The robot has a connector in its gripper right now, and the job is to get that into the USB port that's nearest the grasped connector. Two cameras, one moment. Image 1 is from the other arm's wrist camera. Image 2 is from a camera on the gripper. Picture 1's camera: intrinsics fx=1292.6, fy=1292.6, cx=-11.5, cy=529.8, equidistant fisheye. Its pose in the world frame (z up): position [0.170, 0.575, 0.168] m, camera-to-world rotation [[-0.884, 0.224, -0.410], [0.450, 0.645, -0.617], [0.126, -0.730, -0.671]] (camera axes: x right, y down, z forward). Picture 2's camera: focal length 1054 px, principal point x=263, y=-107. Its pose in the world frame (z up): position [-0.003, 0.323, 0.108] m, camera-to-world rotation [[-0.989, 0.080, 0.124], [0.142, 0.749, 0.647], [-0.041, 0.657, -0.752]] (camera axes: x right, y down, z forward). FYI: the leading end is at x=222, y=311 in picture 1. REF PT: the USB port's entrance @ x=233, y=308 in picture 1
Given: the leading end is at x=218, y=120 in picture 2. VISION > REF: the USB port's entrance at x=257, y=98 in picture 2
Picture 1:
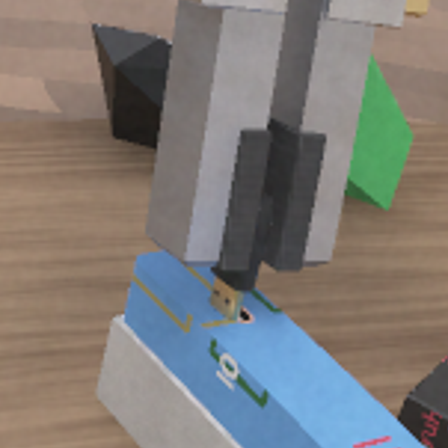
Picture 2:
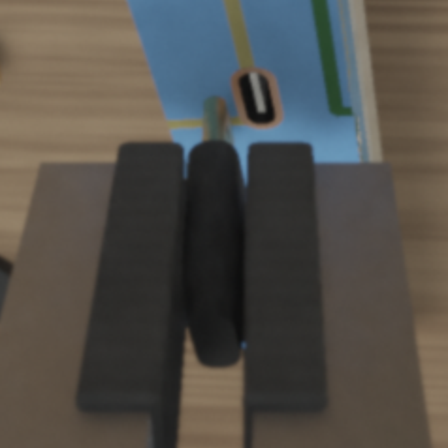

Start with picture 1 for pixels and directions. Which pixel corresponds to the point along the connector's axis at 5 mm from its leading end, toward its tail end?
x=228, y=289
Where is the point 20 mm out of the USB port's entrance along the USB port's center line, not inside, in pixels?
x=257, y=222
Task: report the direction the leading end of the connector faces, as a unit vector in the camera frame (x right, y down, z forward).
[-0.15, 0.79, 0.59]
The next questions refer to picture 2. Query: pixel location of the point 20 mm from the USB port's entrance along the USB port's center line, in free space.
x=247, y=271
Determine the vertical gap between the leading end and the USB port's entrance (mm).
1.2
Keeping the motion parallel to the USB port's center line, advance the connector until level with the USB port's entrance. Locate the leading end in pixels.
x=219, y=111
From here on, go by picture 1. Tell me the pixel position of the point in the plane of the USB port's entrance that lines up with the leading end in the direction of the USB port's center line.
x=221, y=316
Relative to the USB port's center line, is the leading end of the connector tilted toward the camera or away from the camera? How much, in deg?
6 degrees toward
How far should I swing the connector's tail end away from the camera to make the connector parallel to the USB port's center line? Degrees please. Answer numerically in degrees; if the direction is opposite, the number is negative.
-6
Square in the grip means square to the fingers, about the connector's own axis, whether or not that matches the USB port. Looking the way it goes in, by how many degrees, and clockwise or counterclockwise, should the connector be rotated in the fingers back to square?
It should be rotated 7° clockwise back to square.
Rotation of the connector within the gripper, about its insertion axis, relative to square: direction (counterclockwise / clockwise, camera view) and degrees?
counterclockwise, 7°
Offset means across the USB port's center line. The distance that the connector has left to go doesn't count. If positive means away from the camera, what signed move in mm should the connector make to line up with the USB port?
+4.4 mm
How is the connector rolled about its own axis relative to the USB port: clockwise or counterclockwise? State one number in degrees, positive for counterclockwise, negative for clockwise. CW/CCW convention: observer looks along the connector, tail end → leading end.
-1
